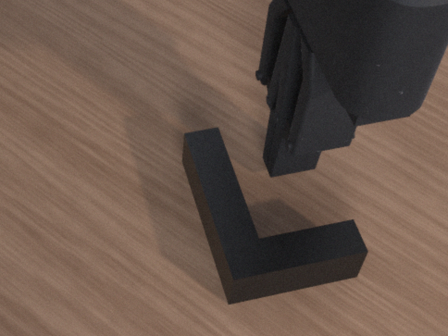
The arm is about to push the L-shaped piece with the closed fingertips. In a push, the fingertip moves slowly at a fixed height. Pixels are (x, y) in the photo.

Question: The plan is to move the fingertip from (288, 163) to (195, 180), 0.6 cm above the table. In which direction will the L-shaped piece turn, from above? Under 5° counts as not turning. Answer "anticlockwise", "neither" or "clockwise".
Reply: anticlockwise
